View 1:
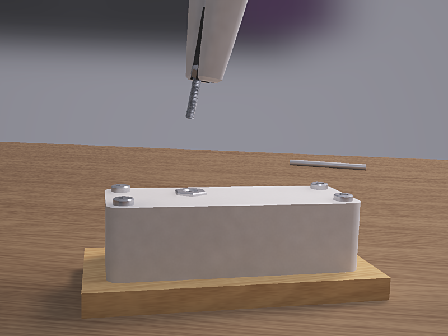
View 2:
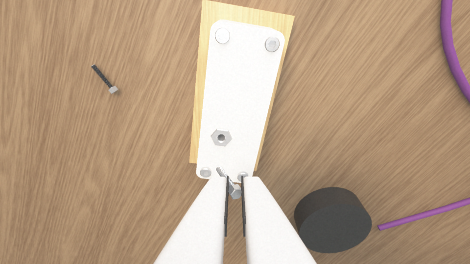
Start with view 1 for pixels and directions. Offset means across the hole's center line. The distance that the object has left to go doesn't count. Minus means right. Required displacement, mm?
-1 mm

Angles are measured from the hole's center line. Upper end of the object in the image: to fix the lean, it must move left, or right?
left

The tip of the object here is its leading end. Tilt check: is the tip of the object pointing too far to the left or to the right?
left

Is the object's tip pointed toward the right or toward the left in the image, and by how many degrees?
Toward the left, 9°

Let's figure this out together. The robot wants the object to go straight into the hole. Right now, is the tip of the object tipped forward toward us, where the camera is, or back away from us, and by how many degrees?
Back away from us, 23 degrees.

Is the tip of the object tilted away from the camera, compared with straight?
Yes

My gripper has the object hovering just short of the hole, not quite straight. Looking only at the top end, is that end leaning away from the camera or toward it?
Toward the camera.
